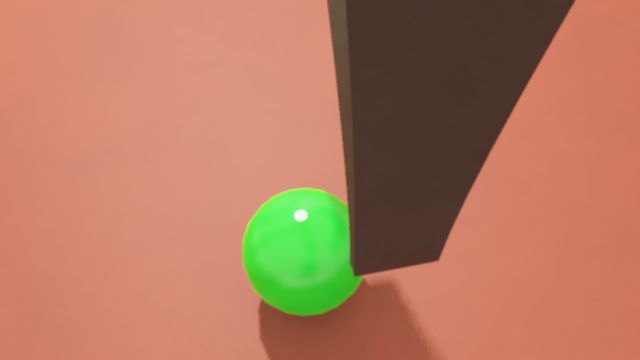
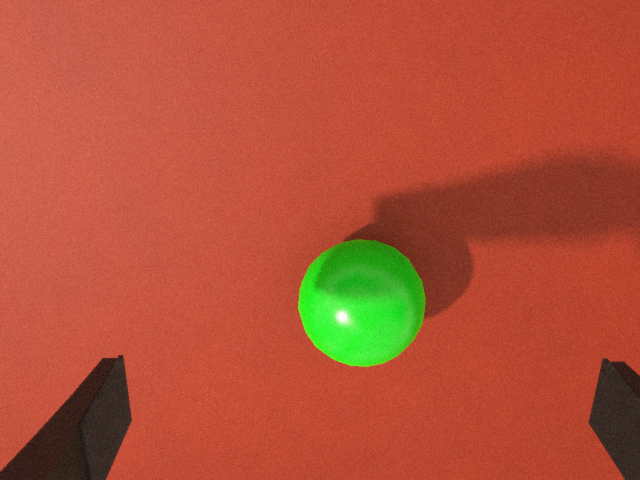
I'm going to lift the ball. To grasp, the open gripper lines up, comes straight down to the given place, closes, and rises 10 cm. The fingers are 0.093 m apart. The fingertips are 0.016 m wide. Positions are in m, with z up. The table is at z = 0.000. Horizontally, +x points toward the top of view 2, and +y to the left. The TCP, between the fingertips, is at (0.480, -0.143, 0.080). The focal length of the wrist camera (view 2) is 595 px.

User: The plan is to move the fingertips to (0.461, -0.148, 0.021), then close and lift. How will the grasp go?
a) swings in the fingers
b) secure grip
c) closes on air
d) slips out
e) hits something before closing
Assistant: b
